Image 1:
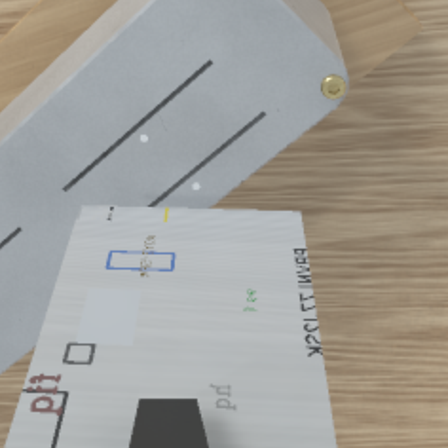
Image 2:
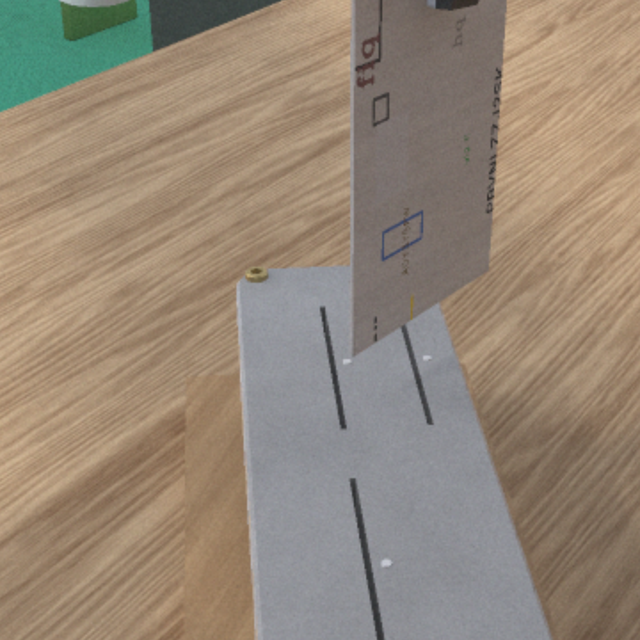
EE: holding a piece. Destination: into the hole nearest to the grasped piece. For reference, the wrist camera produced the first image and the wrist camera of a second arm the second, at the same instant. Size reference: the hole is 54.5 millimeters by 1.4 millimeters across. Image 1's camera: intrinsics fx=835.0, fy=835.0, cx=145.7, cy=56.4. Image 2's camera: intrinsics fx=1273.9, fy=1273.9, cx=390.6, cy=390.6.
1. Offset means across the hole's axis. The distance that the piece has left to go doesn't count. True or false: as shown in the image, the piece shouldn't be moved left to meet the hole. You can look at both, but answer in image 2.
False
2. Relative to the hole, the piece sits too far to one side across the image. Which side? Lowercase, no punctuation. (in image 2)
right
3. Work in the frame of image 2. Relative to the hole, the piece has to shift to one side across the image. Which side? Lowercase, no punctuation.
left
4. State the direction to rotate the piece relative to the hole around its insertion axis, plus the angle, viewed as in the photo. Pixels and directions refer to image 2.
counterclockwise, 44.1°
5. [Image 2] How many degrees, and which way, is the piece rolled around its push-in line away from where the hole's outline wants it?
44.1° clockwise.
